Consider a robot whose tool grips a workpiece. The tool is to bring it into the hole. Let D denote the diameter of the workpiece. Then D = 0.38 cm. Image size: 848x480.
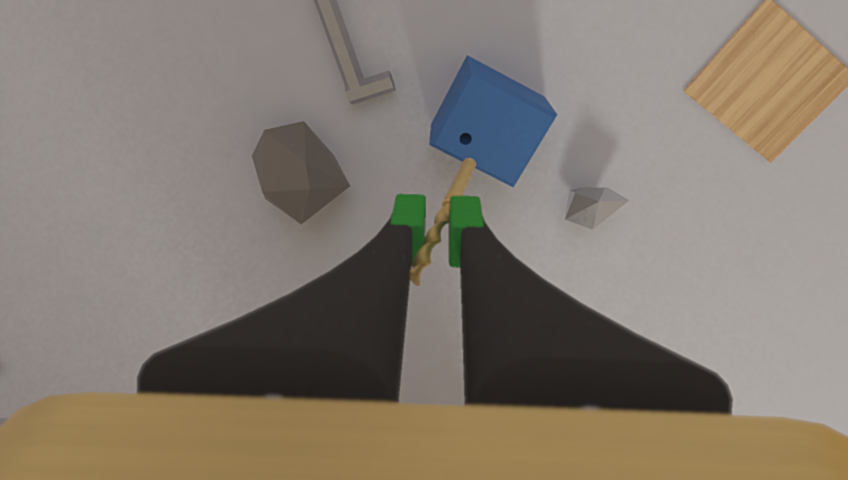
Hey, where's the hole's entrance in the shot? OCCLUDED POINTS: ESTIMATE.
[465, 138]
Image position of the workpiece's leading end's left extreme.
[462, 163]
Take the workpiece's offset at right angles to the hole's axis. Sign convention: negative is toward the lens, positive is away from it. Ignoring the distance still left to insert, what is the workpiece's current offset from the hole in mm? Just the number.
-2
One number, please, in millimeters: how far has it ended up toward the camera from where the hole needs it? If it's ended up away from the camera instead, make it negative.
+2 mm
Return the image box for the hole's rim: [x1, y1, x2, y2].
[459, 132, 471, 145]
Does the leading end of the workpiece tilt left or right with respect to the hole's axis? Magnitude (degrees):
13° right
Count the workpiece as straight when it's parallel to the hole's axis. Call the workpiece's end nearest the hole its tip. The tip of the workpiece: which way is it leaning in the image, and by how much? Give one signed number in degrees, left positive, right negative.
-13°
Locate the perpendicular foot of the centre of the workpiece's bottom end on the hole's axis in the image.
[468, 169]
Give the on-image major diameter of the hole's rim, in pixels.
13
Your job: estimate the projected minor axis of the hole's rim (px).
12
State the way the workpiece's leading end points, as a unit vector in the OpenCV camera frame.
[0.25, -0.49, 0.84]
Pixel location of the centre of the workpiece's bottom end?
[469, 163]
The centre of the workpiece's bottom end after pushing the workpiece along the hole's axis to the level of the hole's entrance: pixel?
[466, 133]
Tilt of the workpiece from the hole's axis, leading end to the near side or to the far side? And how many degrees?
4° to the near side
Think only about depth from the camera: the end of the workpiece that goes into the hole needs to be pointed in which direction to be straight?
Away from the camera
